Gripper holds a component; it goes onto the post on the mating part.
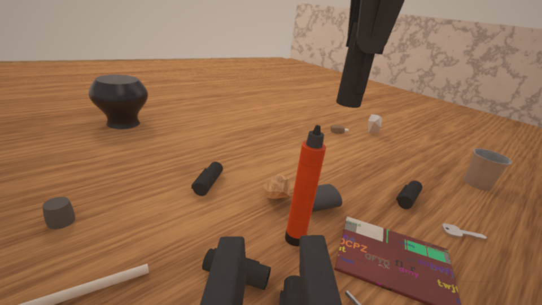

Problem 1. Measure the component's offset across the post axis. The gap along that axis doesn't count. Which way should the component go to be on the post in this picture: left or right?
left
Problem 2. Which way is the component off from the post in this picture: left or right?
right
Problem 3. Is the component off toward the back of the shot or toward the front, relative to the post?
Toward the front
